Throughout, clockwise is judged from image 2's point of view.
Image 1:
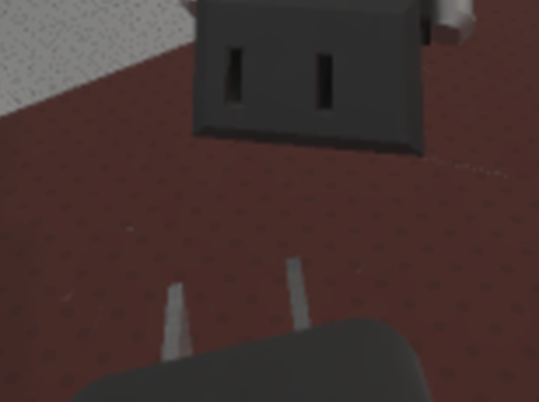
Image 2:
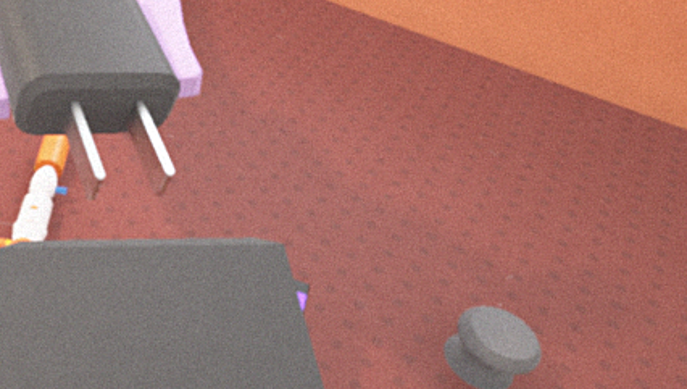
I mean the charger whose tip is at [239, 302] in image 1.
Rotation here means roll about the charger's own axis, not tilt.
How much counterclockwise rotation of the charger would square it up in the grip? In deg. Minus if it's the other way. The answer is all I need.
10
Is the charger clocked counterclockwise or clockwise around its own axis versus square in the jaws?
clockwise
